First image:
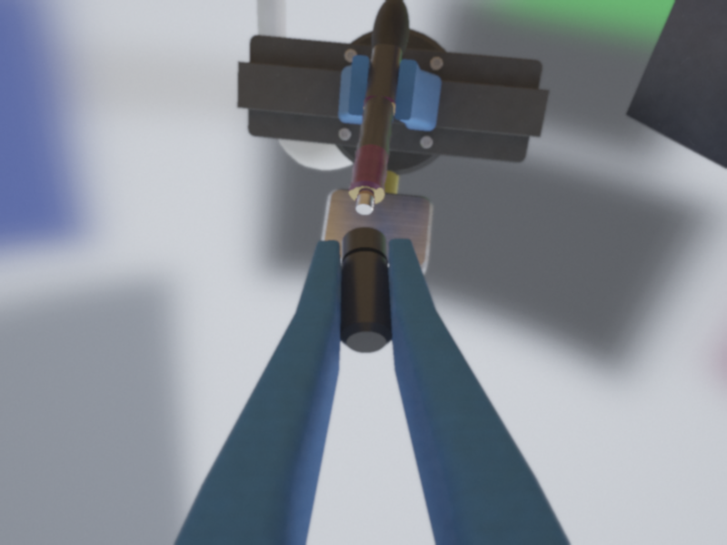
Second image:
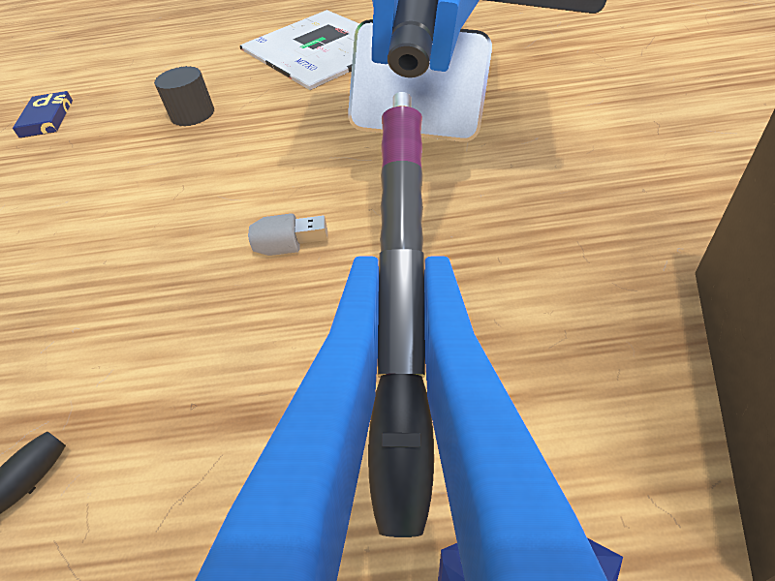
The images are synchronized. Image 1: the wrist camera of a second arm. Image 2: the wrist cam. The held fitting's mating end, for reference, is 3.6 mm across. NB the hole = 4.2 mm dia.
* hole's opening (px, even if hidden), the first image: (364, 241)
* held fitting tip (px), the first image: (364, 209)
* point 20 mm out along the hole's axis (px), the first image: (362, 178)
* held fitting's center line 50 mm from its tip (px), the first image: (385, 67)
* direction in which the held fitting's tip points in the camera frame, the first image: [-0.12, 0.84, -0.53]
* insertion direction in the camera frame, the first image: [0.01, 0.75, -0.66]
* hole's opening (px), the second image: (408, 62)
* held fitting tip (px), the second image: (401, 97)
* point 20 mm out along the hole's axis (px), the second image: (395, 135)
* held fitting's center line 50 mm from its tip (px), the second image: (401, 347)
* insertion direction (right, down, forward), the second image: [0.14, -0.90, 0.42]
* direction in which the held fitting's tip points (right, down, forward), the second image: [0.01, -0.96, 0.27]
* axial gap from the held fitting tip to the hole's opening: 12.1 mm
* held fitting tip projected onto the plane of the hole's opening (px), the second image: (409, 53)
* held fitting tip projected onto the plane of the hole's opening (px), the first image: (364, 249)

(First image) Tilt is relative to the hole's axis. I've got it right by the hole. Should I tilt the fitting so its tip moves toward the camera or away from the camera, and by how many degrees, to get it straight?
Tip toward the camera, 9.0°

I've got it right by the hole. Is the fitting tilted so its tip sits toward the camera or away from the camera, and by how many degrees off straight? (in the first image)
Tip away from the camera, 9.0°

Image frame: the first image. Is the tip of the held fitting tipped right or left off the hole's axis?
left

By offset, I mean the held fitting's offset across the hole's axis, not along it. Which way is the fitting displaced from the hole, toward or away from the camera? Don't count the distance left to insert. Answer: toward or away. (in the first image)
away

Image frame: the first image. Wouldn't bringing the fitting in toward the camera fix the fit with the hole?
Yes

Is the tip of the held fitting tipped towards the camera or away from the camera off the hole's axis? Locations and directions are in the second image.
towards

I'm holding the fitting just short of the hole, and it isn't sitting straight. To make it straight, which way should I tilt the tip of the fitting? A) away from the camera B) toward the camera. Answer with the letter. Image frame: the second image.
A
